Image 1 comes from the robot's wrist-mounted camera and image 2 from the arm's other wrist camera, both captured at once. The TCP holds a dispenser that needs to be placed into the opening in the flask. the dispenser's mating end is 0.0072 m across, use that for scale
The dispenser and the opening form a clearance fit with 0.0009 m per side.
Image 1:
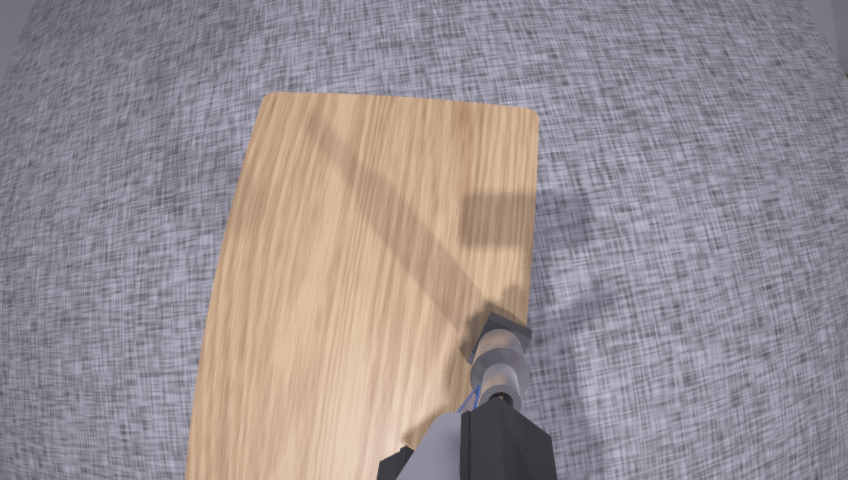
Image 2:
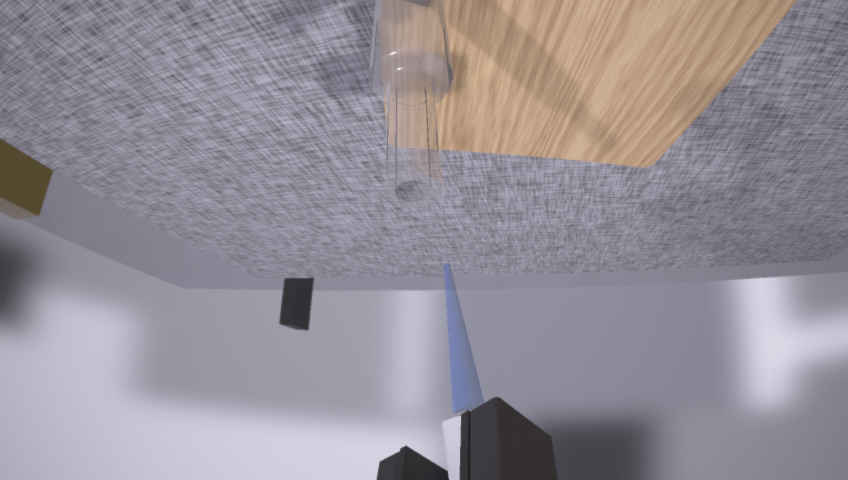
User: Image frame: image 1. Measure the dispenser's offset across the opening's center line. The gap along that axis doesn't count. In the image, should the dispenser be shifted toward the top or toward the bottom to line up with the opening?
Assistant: Toward the bottom
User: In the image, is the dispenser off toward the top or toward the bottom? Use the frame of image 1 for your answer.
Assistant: Top
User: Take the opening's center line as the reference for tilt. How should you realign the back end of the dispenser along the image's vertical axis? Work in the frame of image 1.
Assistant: Tilt it up
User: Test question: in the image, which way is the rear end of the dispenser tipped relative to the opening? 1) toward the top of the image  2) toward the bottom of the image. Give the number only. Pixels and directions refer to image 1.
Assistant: 2
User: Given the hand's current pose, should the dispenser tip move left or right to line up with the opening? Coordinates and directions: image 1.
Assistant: right
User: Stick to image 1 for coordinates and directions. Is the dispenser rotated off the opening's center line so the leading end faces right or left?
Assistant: right
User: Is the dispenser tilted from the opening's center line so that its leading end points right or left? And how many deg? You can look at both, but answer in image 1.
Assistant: 5° right
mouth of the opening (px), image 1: (500, 404)
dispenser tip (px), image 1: (478, 386)
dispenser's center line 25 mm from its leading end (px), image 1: (465, 415)
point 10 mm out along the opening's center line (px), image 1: (500, 413)
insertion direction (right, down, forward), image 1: [0.16, 0.08, 0.98]
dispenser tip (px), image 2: (446, 264)
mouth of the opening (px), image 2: (413, 191)
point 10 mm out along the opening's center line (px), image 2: (414, 225)
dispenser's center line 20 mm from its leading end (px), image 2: (458, 337)
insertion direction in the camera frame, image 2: [-0.03, -0.86, 0.51]
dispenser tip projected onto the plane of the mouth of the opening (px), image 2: (443, 212)
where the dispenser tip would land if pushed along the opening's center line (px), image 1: (480, 376)
